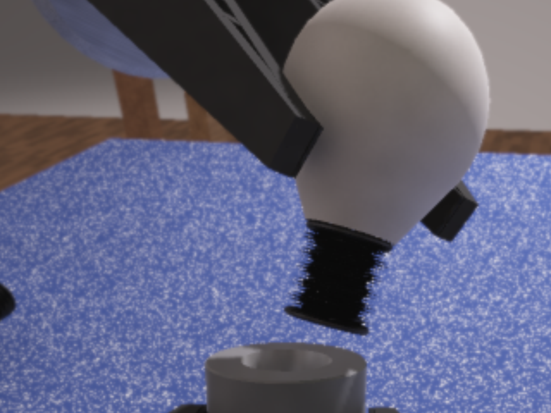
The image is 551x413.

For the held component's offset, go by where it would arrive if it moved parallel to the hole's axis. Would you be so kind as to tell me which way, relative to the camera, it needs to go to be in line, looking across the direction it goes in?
Away from the camera
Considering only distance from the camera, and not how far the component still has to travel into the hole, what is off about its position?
It is too close to the camera
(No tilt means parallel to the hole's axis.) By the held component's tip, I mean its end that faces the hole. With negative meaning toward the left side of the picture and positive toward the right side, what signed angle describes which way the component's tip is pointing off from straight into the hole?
-15°
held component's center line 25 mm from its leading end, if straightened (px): (326, 180)
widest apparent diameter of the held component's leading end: 83 px
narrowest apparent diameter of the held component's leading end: 5 px
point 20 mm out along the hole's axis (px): (285, 254)
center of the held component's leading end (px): (326, 324)
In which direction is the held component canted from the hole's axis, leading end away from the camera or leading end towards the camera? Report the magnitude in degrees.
7° towards
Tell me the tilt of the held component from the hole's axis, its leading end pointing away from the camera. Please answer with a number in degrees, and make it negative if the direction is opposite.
-7
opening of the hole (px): (286, 359)
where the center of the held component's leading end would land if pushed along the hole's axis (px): (325, 367)
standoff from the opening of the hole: 8.2 mm
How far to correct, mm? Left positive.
7.5 mm
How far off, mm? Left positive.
-7.5 mm
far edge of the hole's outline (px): (287, 349)
